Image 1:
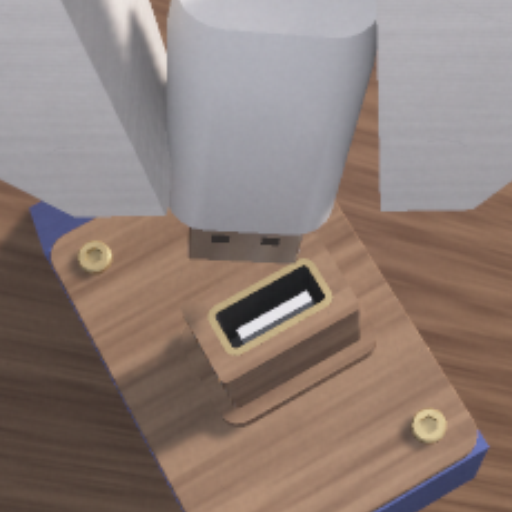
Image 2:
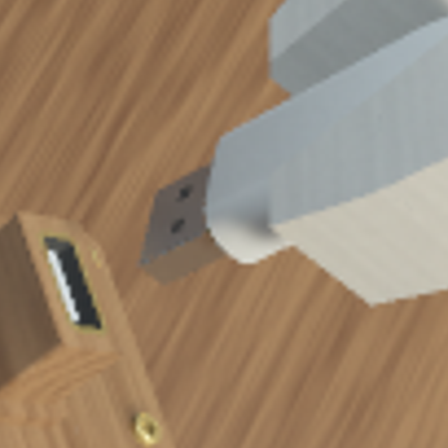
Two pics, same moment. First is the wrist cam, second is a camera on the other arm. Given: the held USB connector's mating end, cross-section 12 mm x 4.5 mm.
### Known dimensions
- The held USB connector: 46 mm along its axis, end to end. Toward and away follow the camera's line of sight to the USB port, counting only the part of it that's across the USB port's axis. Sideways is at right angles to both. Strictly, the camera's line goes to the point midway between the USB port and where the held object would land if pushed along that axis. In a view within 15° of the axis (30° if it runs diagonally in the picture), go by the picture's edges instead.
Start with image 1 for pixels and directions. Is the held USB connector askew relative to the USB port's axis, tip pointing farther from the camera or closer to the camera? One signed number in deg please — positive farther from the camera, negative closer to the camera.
-2
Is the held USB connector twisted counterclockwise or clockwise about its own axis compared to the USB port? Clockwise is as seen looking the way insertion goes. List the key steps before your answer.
Across its tip, its midline runs from [188, 241] to [296, 246]
Matched to the USB port, that would run from [194, 266] to [289, 222]
So it's rolled about 30° clockwise
Answer: Clockwise
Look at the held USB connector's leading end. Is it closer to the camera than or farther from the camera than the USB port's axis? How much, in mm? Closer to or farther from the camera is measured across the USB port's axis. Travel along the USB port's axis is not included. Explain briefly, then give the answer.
Image 1: tip at [242, 244], USB port at [270, 306]
Image 2: tip at [158, 238], USB port at [72, 282]
Let g be the gap along the axis, d the offset away from image 1's camera, and s the offset to the right in image 1
s ≈ -1.1 mm
In image 1 it looks 7.5 mm out along the axis: 0.32 g + 0.95 d + 0.01 s = 7.5
In image 2 it looks 11.2 mm out along the axis: 0.83 g + 0.4 d - 0.4 s = 11.2
Solving: g = 10.9 mm, d = 4.2 mm
Answer: Farther, 4.2 mm
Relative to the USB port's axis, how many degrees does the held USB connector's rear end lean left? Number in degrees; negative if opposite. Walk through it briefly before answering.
Tip at [242, 244]
30 mm back along its center line: [263, 97]
If it were straight, that would be at [205, 121]
The difference has a component of 62.4 px right
At about 11.42 px/mm, that's 62.4 / 11.42 = 5.5 mm
Its rear end leans asin(5.5 / 30) = 11° that way, so its tip points left
Answer: -11
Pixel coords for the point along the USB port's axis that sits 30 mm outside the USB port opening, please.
[243, 209]
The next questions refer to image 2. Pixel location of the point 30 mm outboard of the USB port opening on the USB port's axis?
[251, 141]
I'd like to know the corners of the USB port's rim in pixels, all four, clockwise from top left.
[41, 235], [71, 240], [103, 329], [73, 325]
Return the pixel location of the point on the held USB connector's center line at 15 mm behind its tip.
[255, 189]
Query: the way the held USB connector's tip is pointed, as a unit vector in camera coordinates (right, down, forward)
[-0.64, 0.33, 0.70]
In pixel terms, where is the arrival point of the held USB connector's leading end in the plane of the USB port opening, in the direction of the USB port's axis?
[97, 286]
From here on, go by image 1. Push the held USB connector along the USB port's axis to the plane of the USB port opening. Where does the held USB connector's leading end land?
[252, 276]
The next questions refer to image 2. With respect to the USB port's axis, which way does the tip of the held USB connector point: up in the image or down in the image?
Up
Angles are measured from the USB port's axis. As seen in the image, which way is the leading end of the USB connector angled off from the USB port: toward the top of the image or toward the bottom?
top
